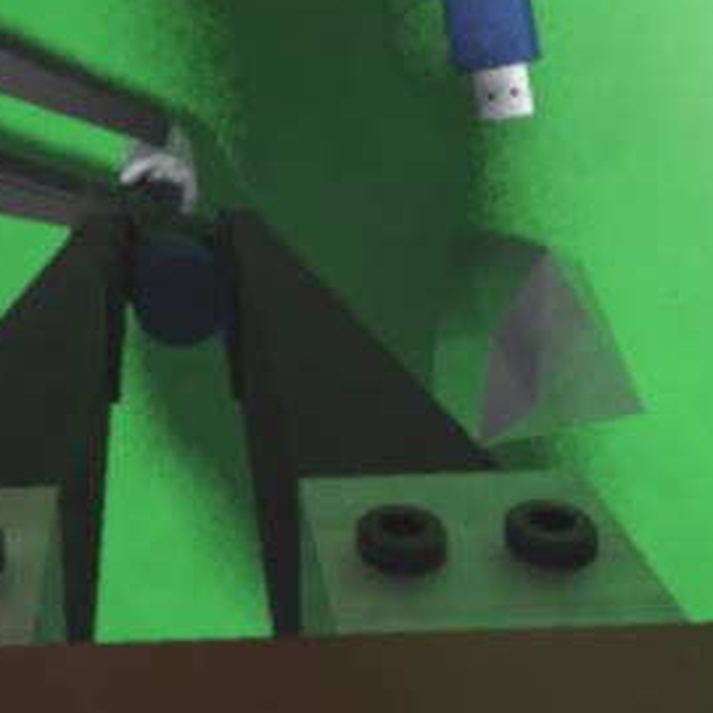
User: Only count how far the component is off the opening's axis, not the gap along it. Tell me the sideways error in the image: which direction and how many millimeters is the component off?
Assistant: Left, 4.6 mm
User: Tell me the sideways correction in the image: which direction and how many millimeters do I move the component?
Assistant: Right, 4.6 mm
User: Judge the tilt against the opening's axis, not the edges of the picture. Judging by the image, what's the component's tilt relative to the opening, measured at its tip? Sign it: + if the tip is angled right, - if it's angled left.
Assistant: -9.4°
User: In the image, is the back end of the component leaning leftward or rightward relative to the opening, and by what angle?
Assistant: Rightward, 9.4°
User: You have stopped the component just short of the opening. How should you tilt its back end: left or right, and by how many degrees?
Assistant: Left, 9.4°
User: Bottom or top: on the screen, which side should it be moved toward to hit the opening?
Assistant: bottom
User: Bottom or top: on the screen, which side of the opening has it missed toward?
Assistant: top
